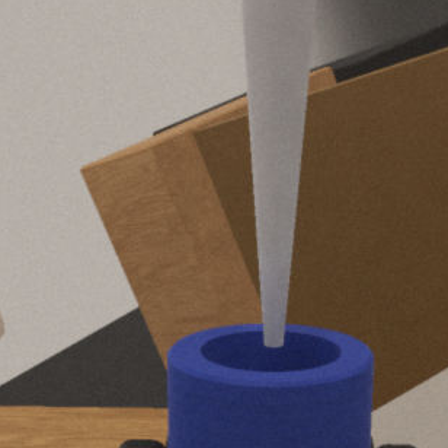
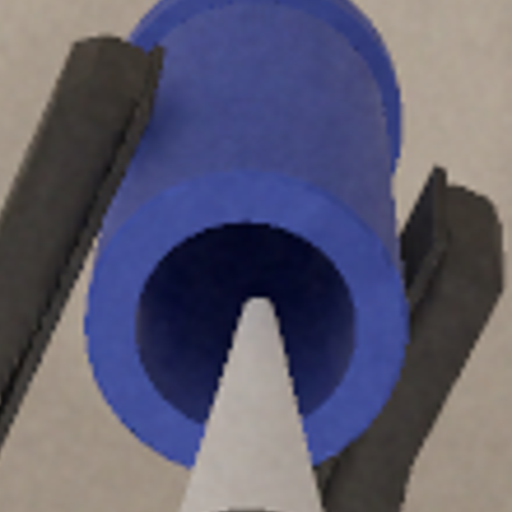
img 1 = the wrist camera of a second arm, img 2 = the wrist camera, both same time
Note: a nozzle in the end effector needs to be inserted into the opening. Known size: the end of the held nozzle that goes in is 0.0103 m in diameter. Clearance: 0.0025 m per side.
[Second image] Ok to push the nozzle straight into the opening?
Yes. It's lined up and straight, so push it straight in.
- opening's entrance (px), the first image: (271, 349)
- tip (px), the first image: (273, 344)
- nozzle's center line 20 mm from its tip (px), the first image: (276, 161)
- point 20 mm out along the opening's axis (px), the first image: (273, 164)
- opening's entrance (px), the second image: (245, 329)
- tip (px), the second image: (258, 311)
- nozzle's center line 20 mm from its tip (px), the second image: (255, 407)
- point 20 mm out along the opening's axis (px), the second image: (241, 425)
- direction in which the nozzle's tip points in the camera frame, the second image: [0.02, -0.36, 0.93]
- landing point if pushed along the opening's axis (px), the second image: (258, 311)
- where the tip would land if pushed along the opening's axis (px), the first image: (273, 345)
